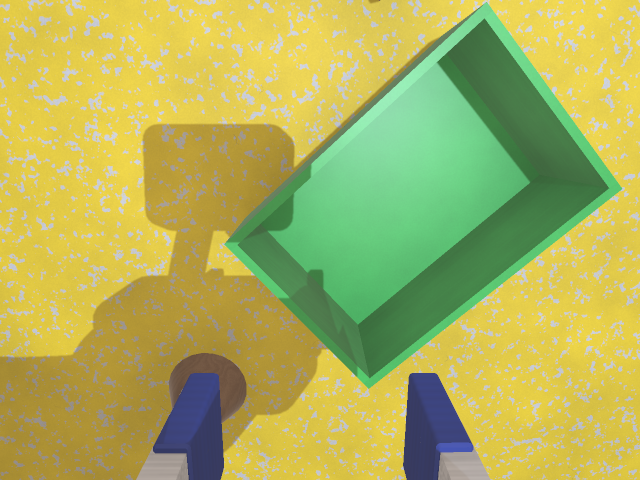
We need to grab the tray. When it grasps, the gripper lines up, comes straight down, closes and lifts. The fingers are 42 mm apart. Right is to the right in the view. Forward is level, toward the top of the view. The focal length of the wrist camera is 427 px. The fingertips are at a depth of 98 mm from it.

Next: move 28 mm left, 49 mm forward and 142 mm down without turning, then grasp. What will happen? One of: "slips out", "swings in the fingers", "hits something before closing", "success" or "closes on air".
hits something before closing

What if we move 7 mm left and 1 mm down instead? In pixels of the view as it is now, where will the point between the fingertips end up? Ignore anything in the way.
[285, 418]

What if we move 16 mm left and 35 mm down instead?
[261, 346]

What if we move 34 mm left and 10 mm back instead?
[170, 459]

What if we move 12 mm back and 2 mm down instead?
[314, 458]

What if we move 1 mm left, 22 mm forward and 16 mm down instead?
[309, 306]

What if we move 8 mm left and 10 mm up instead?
[276, 454]
